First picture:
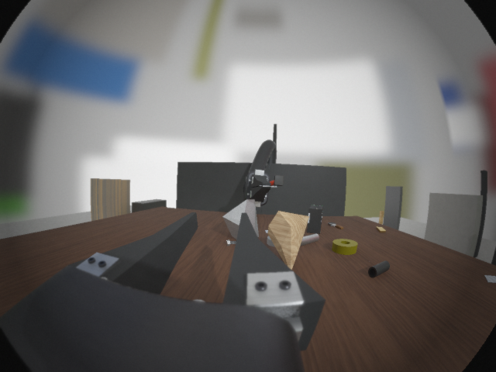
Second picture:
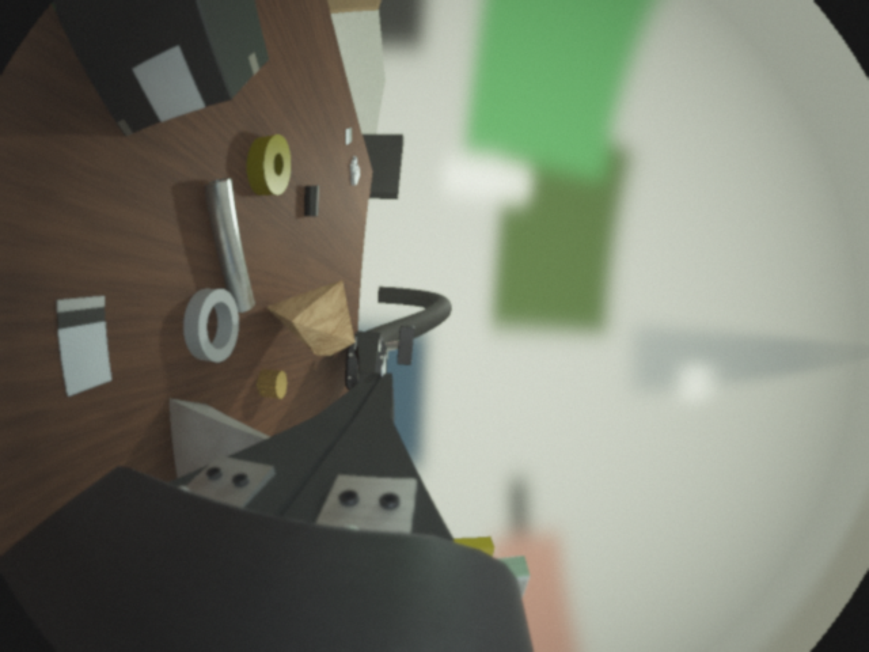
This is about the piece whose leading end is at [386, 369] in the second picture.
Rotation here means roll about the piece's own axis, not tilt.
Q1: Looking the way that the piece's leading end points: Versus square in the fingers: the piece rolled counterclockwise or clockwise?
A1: Clockwise

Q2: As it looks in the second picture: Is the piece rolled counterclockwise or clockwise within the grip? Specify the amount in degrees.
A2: 4 degrees clockwise

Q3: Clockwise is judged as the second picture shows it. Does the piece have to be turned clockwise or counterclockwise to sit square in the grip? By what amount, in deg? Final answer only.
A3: 4 degrees counterclockwise
